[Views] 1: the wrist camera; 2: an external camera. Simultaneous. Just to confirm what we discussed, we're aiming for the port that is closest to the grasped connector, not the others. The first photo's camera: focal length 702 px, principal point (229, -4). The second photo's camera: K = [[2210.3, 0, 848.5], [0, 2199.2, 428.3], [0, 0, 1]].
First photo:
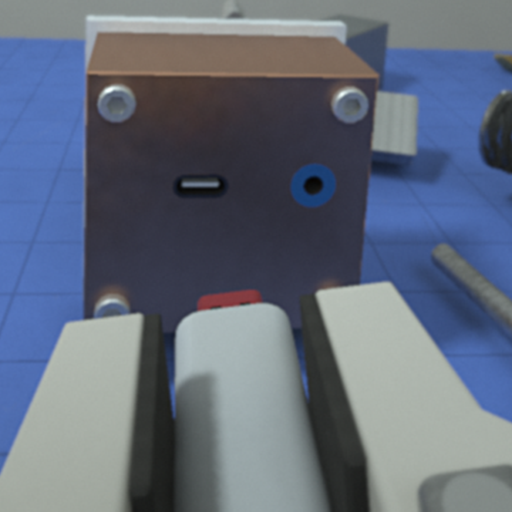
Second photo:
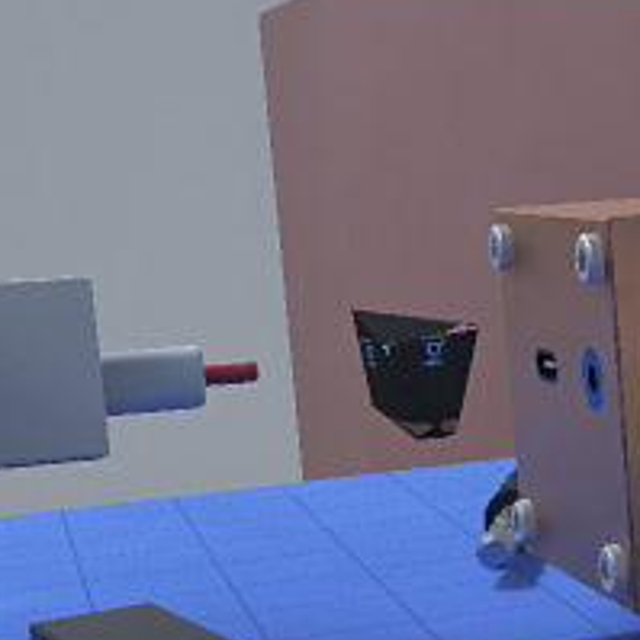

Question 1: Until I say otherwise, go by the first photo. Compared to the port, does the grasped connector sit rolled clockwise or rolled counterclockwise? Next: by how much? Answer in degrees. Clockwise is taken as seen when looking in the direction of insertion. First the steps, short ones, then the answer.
Across its tip, its midline runs from (198, 304) to (261, 296)
Matched to the port, that would run from (198, 300) to (261, 300)
So it's rolled about 8° counterclockwise
Answer: counterclockwise, 8 degrees

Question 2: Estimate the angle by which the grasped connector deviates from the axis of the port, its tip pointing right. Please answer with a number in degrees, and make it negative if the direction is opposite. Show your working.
Tip at (229, 300)
30 mm back along its center line: (251, 506)
If it were straight, that would be at (270, 506)
The difference has a component of 18.7 px left
At about 11.53 px/mm, that's 18.7 / 11.53 = 1.6 mm
Its rear end leans asin(1.6 / 30) = 3° that way, so its tip points right
Answer: 3

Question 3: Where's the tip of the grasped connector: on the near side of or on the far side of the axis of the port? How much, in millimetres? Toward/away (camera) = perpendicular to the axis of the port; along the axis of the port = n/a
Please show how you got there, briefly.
The first photo: tip at (229, 300), port at (200, 186)
The second photo: tip at (255, 371), port at (546, 365)
Let g be the gap along the axis, d the offset away from the first photo's camera, and s the offset to the right in the first photo
s ≈ 1.1 mm
In the first photo it looks 14.7 mm out along the axis: 0.44 g + 0.9 d - 0.01 s = 14.7
In the second photo it looks 38.4 mm out along the axis: 0.96 g - 0.03 d - 0.27 s = 38.4
Solving: g = 40.2 mm, d = -3.3 mm
Answer: near side, 3.3 mm

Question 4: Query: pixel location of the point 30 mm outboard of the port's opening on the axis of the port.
(217, 278)

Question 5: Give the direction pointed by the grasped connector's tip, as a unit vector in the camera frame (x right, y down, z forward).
[-0.06, -0.17, 0.98]

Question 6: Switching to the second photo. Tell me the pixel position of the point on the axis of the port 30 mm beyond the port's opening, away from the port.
(333, 387)

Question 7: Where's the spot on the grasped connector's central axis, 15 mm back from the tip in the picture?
(138, 382)

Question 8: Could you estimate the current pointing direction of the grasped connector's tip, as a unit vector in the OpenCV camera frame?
[0.93, -0.10, 0.35]

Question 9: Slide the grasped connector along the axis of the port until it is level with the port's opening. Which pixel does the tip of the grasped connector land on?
(545, 343)

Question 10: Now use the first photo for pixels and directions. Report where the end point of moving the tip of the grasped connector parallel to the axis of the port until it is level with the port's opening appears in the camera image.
(203, 169)

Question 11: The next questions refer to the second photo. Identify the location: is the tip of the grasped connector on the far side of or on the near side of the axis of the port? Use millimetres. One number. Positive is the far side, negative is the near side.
-0.8
